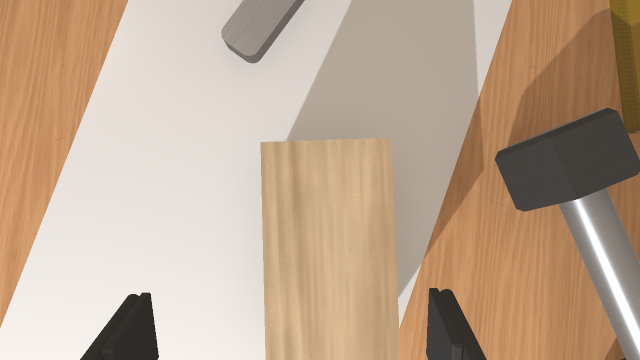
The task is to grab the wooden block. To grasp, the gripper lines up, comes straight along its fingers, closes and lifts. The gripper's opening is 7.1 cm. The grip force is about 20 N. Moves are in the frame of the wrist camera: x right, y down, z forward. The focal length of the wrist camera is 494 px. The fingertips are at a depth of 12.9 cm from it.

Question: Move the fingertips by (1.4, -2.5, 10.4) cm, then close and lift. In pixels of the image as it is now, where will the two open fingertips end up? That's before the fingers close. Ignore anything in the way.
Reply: (258, 208) and (408, 205)

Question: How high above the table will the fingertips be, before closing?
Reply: 5.6 cm

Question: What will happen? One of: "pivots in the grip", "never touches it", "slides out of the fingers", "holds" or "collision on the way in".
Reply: holds
